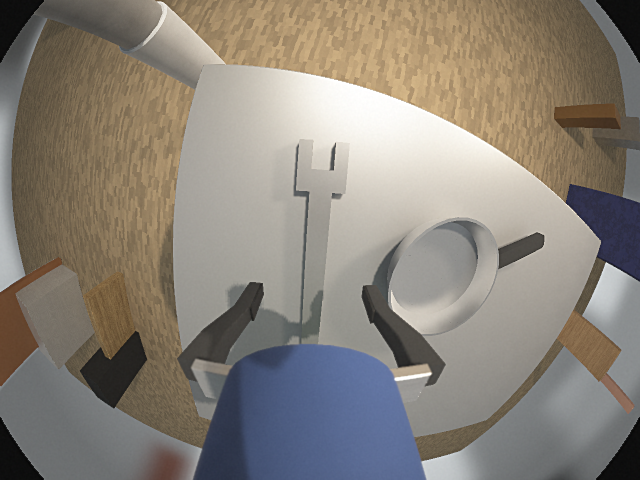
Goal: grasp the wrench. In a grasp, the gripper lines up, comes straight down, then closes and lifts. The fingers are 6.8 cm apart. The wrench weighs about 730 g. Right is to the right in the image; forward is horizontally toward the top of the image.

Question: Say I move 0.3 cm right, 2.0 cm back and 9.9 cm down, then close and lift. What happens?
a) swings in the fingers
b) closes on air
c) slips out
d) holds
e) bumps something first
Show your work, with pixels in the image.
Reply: Open fingertips: [286, 259] and [346, 260]
Their height above the table: 0.9 cm
Way in: clear.
The fingers overlap it by 0.5 cm from their tips.
Width at the pads: 2.2 cm
Once gripped, the pads press on it head-on.
Weight: about 730 g
Center of mass: [315, 255], 0.5 cm horizontally from the middle of where it's gripped
The pads can hold that.
Answer: d
